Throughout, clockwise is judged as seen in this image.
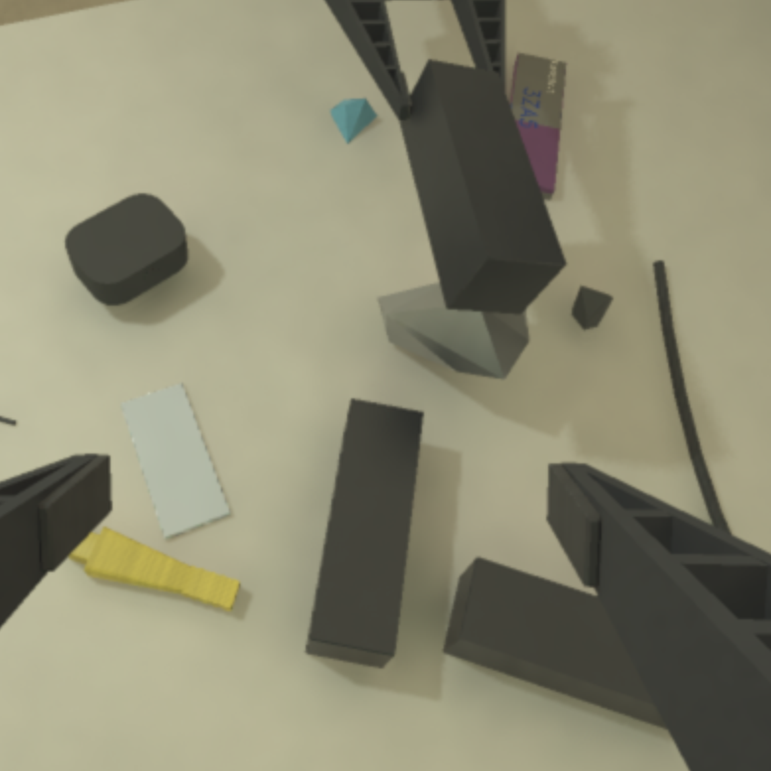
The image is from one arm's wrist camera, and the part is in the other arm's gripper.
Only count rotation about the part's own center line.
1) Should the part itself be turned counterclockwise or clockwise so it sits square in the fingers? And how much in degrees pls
Counterclockwise, 14°
